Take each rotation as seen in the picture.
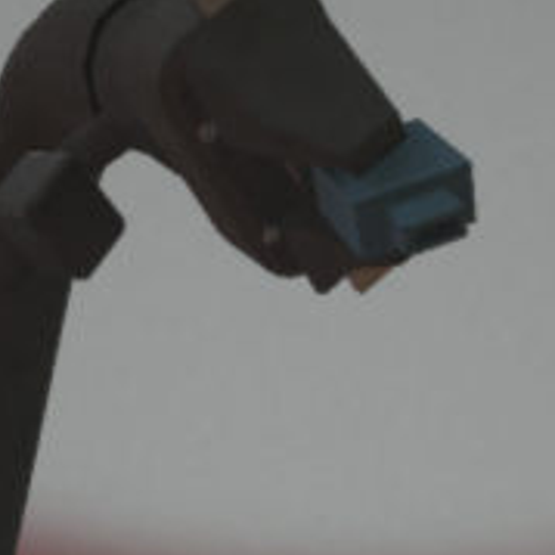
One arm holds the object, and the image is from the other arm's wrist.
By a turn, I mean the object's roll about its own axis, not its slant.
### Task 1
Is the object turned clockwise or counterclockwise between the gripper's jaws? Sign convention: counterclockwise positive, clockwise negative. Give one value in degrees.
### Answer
-17
